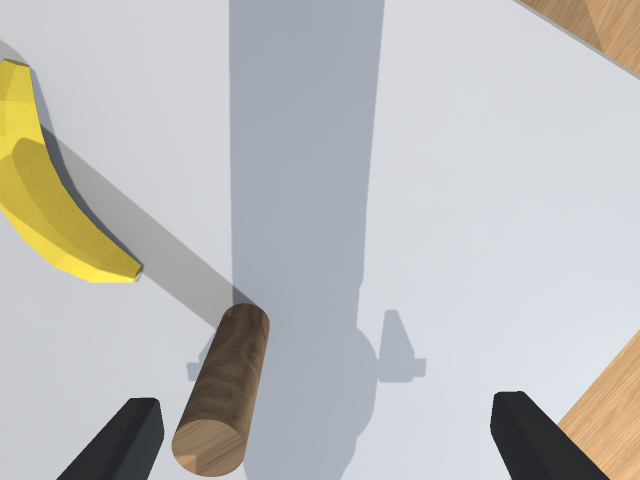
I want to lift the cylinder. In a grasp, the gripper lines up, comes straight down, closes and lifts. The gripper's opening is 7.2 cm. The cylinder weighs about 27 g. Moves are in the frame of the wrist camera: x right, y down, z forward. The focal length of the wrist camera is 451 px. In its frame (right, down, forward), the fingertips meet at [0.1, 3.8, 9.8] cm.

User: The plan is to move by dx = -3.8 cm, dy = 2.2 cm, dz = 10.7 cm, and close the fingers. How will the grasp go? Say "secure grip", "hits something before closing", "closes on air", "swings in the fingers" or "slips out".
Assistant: secure grip
